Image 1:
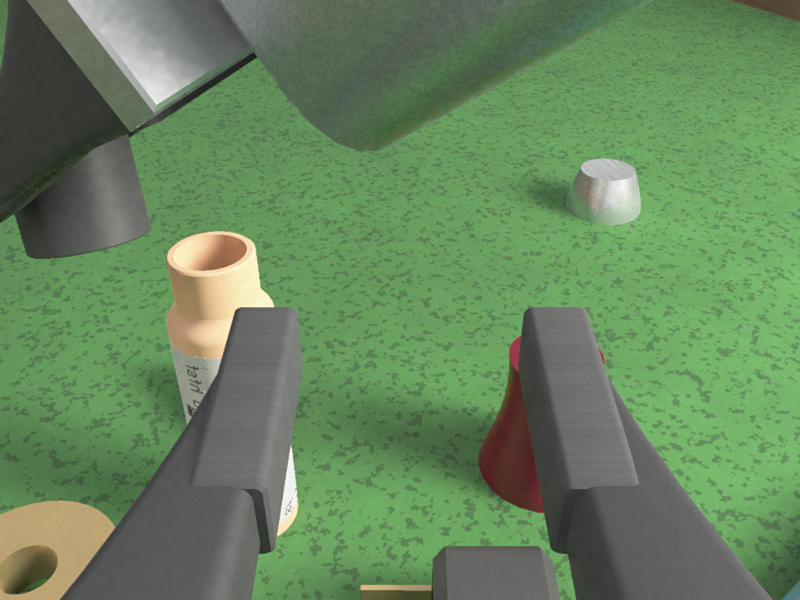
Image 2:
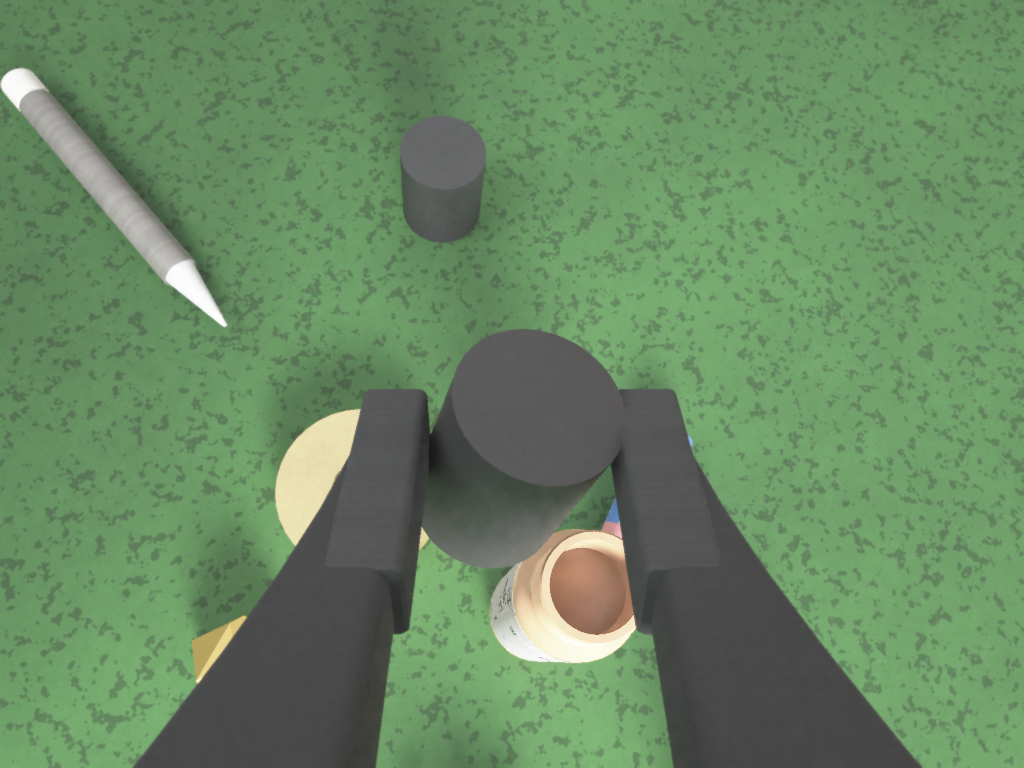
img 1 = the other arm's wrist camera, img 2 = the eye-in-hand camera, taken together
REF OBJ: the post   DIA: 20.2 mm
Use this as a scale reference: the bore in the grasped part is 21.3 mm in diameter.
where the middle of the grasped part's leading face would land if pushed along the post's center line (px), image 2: [481, 507]
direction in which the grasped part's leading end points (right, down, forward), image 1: [0.15, 0.94, 0.31]

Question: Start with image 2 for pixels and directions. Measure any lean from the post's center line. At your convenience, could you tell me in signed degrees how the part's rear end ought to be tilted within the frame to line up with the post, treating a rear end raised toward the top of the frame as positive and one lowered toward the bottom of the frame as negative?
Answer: -14°

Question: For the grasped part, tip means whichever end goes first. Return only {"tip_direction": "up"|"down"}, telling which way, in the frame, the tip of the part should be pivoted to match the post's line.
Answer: {"tip_direction": "up"}
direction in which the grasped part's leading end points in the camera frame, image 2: [-0.27, 0.53, 0.80]
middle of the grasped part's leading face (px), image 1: [90, 241]
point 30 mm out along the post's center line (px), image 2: [636, 568]
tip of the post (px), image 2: [595, 586]
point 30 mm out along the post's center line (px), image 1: [190, 127]

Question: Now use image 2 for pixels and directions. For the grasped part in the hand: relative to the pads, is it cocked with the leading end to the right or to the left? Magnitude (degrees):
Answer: 15° left

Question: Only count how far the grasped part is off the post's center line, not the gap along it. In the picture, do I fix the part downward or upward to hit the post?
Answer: Fix it downward in the picture.

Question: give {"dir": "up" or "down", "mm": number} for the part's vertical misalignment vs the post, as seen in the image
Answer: {"dir": "up", "mm": 13.7}
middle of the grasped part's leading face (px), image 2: [485, 497]
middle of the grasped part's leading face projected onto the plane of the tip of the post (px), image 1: [101, 281]
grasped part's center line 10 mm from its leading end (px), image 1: [77, 194]
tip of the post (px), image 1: [210, 251]

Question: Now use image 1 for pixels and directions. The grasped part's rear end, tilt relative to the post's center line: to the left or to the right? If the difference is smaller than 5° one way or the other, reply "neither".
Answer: neither
